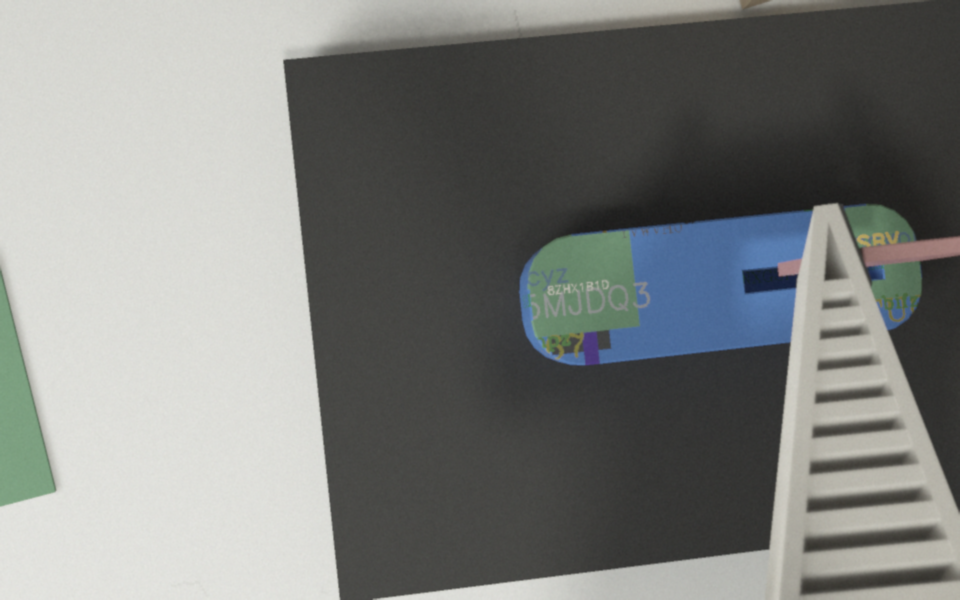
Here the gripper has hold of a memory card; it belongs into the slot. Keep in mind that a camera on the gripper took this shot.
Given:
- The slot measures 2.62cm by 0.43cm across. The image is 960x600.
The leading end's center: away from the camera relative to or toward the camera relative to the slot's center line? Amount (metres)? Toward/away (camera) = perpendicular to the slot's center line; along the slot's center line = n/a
toward, 0.001 m
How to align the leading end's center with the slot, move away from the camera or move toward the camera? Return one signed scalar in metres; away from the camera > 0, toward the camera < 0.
0.001
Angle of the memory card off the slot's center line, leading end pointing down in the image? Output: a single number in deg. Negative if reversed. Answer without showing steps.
0.0
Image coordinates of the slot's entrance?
[813, 273]
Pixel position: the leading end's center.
[848, 262]
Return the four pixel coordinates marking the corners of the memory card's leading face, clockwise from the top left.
[777, 263], [917, 248], [918, 260], [778, 275]
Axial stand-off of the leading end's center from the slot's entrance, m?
0.018 m
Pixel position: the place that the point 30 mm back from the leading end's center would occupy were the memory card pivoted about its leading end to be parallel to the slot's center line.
[942, 246]
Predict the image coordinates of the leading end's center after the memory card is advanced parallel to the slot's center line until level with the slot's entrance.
[807, 268]
